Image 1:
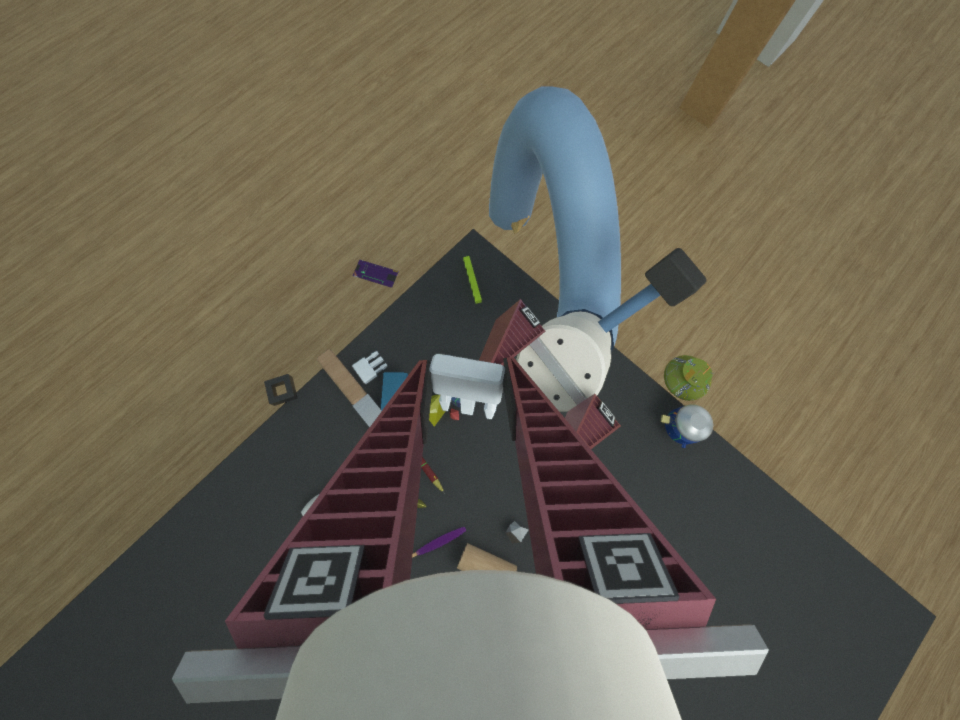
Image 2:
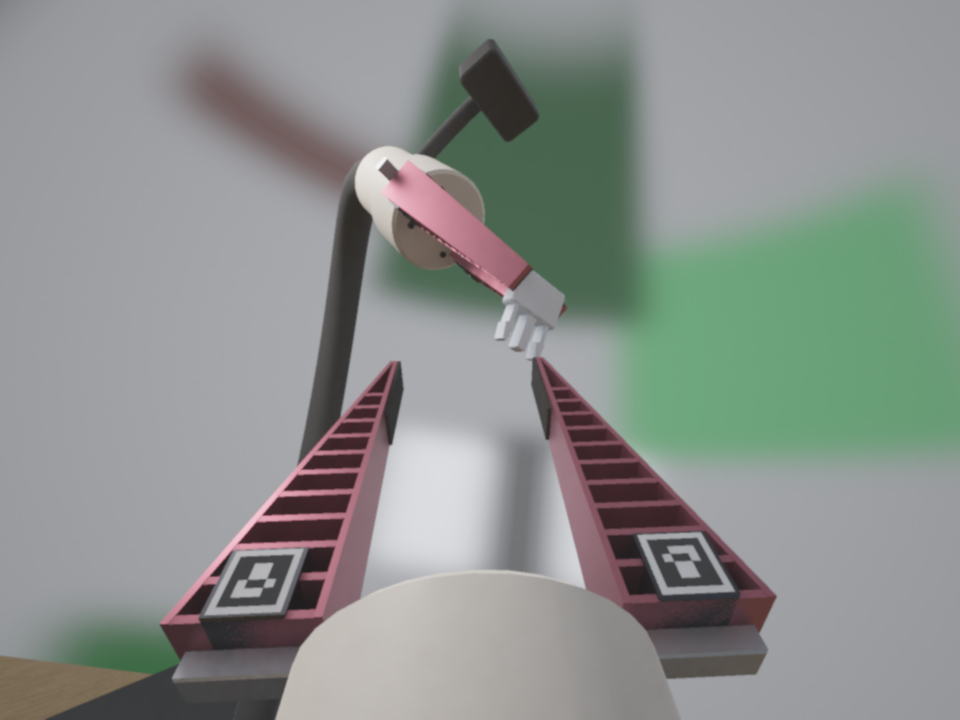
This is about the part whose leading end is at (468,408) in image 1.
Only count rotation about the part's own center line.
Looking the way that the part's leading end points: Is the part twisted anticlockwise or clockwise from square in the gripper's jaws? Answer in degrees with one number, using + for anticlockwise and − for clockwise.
-14
